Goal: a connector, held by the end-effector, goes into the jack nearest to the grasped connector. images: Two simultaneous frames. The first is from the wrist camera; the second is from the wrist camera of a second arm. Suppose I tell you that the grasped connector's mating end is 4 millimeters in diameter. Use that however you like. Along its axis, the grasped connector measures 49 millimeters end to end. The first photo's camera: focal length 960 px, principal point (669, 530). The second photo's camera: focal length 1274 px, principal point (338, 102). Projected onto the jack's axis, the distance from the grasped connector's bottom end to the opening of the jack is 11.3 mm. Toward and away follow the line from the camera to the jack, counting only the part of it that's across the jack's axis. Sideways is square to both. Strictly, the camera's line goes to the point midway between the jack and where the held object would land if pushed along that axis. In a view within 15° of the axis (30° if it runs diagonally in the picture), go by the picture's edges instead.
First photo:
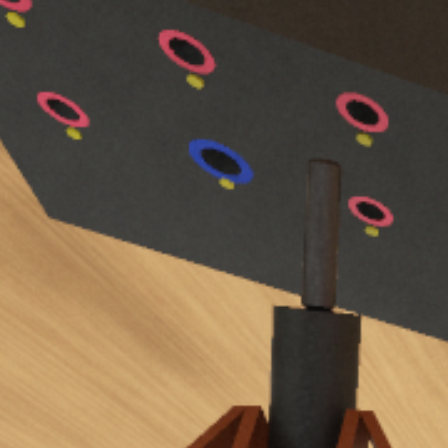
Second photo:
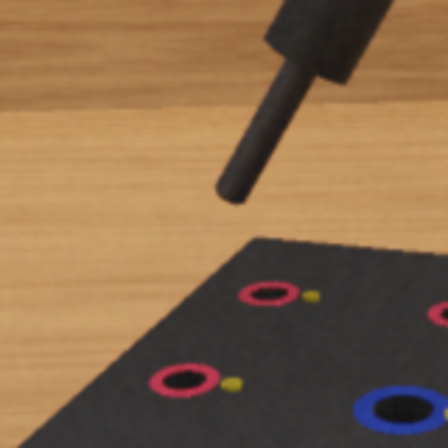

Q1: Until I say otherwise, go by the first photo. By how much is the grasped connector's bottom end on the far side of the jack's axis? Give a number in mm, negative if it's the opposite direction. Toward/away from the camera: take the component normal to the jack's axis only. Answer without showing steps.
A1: -3.7

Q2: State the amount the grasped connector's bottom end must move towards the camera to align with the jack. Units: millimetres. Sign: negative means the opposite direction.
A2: -3.7

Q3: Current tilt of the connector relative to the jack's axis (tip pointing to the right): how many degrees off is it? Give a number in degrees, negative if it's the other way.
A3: -18

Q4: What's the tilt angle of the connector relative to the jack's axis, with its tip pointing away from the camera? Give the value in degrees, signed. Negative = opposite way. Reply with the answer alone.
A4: -25

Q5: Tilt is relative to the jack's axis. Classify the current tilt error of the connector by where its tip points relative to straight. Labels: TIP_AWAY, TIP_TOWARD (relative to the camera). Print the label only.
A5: TIP_TOWARD

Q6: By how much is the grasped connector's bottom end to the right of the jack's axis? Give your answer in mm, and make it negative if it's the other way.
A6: -2.0

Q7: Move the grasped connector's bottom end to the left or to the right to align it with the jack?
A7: right
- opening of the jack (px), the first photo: (362, 112)
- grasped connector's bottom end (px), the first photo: (324, 160)
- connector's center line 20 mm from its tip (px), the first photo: (317, 326)
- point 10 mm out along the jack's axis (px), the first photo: (337, 174)
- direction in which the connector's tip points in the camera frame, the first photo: [0.12, -0.97, -0.20]
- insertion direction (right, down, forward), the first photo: [0.21, -0.92, 0.32]
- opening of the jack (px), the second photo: (269, 293)
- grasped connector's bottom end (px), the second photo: (227, 198)
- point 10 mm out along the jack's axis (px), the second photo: (265, 210)
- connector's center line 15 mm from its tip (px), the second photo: (292, 83)
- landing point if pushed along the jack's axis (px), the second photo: (232, 292)
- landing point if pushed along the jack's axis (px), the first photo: (354, 88)

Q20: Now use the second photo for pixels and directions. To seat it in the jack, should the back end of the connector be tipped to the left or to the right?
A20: left
